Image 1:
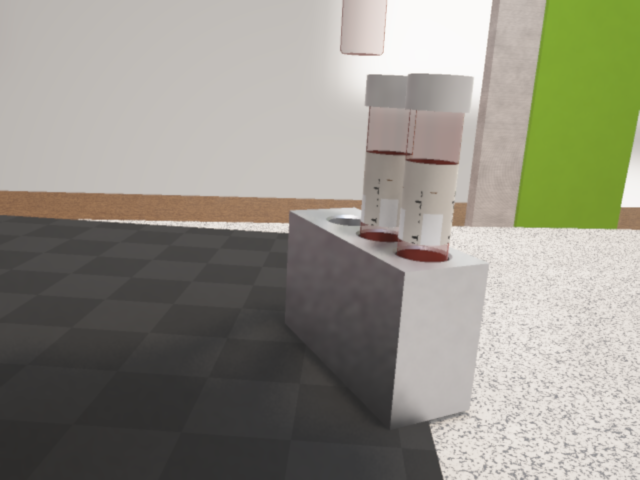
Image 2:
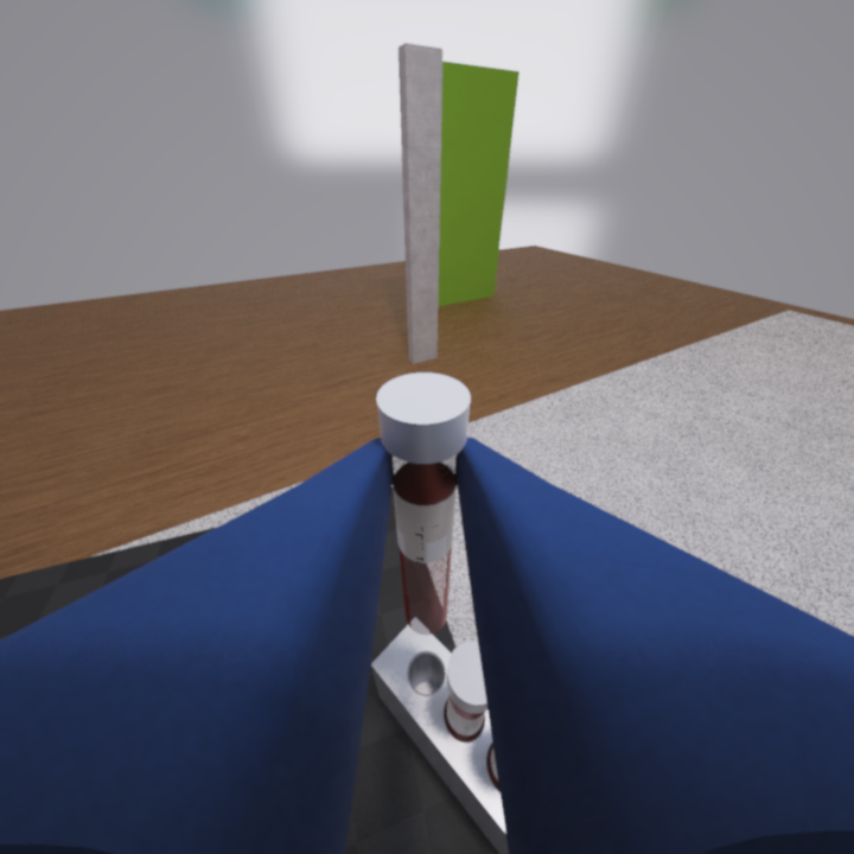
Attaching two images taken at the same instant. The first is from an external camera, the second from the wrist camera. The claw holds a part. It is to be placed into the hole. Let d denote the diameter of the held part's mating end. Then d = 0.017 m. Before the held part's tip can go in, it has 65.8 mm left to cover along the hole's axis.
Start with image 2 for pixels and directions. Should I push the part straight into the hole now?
Yes. It's lined up and straight, so slide it straight in.

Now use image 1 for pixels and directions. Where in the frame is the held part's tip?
(361, 54)

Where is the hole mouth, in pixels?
(350, 220)

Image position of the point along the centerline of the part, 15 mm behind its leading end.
(364, 12)

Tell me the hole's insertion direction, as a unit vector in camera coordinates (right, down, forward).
[-0.06, 0.97, 0.24]

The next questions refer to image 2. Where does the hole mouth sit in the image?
(426, 672)

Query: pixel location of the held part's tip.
(426, 613)

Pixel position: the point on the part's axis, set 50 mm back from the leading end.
(425, 540)

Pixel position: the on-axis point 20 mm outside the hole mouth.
(426, 657)

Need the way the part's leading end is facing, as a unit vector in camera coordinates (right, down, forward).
[0.00, 0.79, 0.61]

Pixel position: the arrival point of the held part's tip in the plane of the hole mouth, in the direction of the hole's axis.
(426, 672)

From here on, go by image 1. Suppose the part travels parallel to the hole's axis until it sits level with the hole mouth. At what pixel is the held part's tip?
(350, 220)
